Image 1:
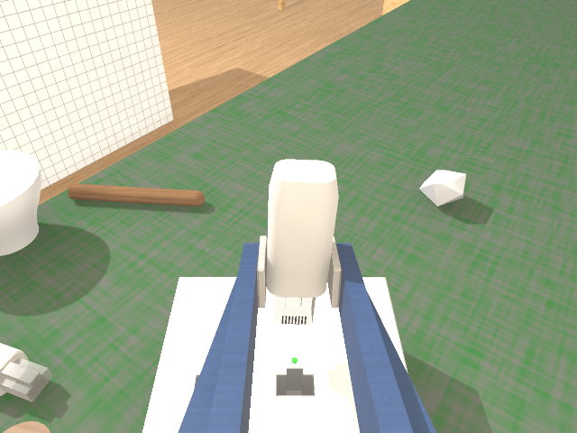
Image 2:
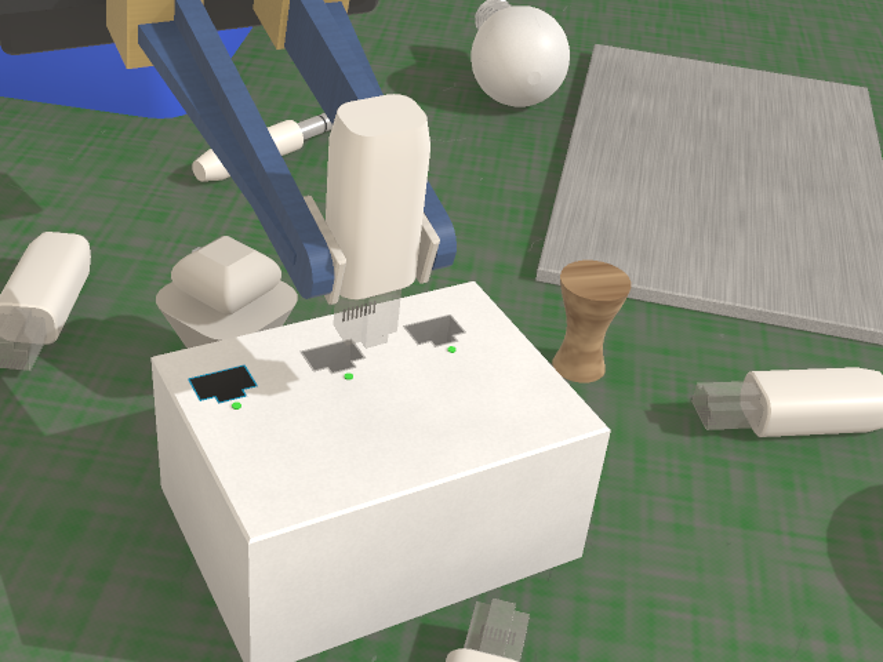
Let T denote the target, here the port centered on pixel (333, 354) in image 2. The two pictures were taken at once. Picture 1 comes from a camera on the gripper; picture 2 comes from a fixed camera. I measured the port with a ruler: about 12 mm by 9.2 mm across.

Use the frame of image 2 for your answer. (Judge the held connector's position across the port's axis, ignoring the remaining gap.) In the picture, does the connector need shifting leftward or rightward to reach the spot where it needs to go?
It needs shifting leftward.

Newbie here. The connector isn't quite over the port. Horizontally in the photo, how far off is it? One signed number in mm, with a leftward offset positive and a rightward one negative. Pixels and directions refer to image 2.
-7 mm

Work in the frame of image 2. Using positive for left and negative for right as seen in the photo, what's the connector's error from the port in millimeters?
-7 mm

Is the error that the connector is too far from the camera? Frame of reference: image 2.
No

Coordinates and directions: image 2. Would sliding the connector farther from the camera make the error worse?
No

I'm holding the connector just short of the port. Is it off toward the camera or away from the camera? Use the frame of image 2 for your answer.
It's off toward the camera.

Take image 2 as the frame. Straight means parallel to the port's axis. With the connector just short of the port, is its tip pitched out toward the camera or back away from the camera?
Back away from the camera
